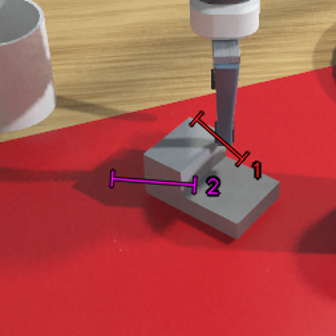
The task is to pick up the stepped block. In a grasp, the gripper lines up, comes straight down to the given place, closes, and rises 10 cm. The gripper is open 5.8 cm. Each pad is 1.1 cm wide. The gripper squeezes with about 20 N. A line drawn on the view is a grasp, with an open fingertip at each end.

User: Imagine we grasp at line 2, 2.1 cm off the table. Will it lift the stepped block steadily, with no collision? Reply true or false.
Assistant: false
